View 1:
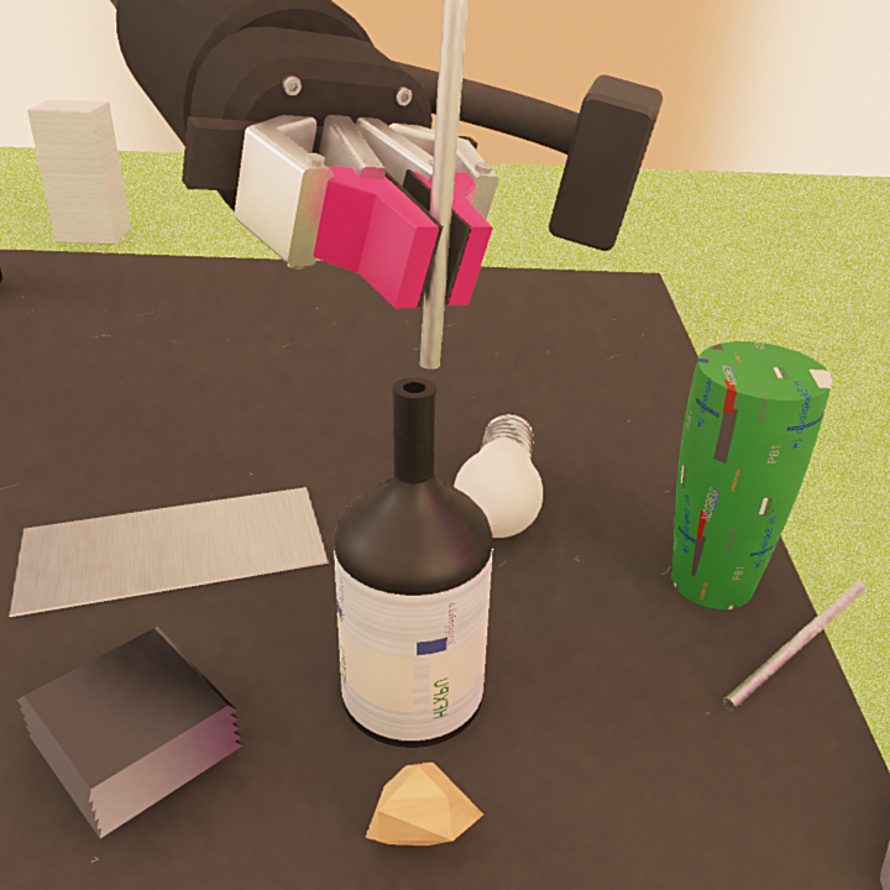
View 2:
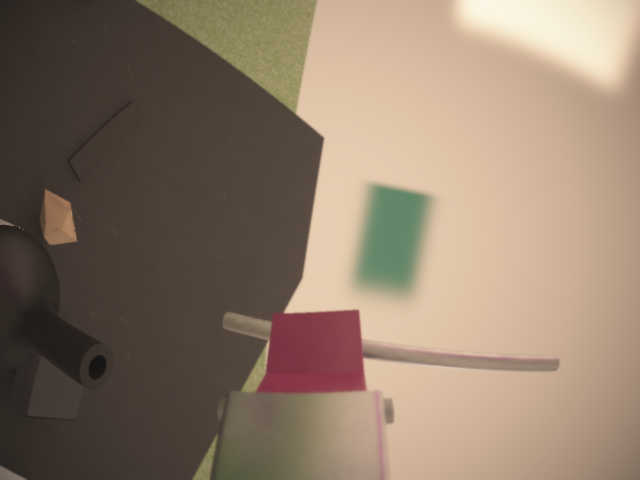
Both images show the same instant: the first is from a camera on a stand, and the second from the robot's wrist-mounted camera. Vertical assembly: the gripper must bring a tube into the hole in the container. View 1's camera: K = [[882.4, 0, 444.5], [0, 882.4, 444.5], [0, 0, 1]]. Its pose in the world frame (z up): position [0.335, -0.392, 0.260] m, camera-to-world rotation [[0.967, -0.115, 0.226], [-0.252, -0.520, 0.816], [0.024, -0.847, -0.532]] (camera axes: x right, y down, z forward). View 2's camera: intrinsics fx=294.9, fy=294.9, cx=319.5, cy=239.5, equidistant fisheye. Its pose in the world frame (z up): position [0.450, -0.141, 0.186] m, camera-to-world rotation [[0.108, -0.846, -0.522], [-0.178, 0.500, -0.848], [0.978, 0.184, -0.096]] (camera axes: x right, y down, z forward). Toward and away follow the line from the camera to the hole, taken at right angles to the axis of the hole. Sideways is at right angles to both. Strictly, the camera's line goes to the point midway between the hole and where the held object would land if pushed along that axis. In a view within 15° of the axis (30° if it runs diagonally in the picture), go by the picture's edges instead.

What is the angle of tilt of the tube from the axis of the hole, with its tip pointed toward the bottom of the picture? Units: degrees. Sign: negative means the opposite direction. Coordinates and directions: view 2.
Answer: 0
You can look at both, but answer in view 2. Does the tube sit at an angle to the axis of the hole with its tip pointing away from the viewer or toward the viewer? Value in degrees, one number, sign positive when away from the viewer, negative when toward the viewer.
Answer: 4
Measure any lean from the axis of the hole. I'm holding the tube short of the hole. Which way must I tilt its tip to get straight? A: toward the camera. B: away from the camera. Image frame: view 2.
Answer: A
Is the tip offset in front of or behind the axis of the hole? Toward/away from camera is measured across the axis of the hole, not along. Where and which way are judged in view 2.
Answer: Behind
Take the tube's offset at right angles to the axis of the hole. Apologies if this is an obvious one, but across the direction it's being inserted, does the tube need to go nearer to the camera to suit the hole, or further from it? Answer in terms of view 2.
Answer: nearer
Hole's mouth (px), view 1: (414, 387)
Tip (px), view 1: (429, 364)
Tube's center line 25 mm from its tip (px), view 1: (436, 271)
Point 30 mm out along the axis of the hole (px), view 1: (415, 295)
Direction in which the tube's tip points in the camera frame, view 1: [-0.07, 0.86, 0.50]
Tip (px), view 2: (226, 320)
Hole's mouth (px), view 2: (97, 367)
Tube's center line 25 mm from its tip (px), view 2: (309, 339)
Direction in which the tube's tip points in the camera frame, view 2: [-0.98, -0.15, 0.15]
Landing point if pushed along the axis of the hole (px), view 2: (160, 299)
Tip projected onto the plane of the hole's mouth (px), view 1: (428, 442)
